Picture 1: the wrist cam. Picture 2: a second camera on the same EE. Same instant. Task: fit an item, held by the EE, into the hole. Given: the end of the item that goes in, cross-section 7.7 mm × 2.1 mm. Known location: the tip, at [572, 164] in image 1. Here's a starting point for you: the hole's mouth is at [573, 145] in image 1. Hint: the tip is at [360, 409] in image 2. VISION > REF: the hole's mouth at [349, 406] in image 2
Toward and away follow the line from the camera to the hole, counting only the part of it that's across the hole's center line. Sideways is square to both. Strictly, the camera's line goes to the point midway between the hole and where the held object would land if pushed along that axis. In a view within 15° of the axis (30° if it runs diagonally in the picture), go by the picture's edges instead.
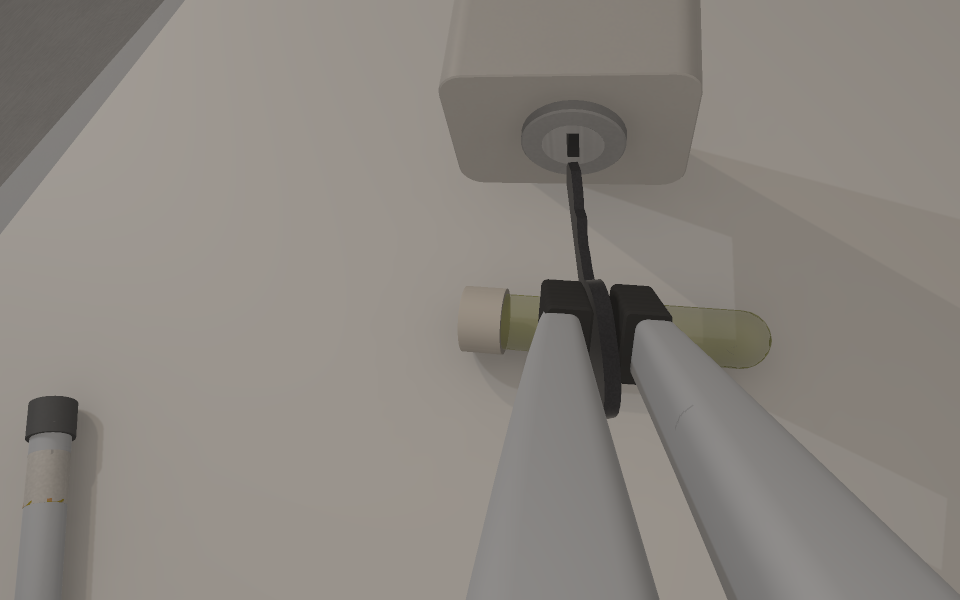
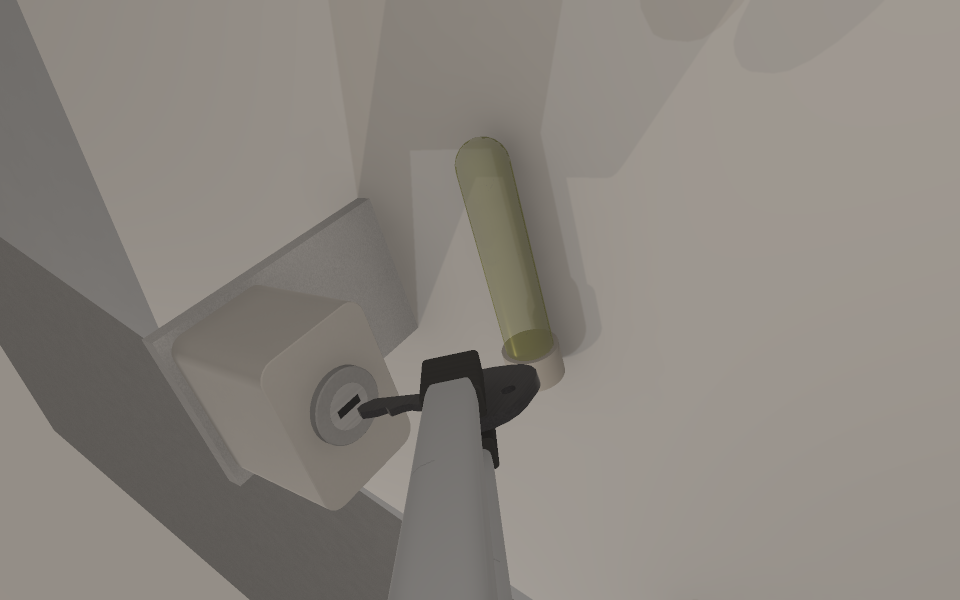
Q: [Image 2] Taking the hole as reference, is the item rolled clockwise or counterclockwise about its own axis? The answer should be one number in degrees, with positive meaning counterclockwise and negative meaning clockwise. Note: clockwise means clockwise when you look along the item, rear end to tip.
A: -9

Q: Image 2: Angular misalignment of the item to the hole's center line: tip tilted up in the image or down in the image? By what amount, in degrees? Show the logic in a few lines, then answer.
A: Tip at [360, 409]
50 mm back along its center line: [513, 395]
If it were straight, that would be at [502, 455]
The difference has a component of 61.7 px up in the image
At about 4.26 px/mm, that's 61.7 / 4.26 = 14.5 mm
Its rear end leans asin(14.5 / 50) = 17° that way, so its tip points down in the image
Answer: 17° down
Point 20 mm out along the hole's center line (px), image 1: [567, 224]
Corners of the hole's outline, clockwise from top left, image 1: [566, 133], [578, 133], [579, 157], [567, 156]
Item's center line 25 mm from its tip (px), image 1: [586, 275]
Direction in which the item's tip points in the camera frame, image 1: [-0.09, -0.97, 0.21]
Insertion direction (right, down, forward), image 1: [0.11, -0.91, 0.41]
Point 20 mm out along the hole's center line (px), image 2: [398, 422]
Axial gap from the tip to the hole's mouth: 4.9 mm
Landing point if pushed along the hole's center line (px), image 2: [349, 406]
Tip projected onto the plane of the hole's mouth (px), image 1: [573, 145]
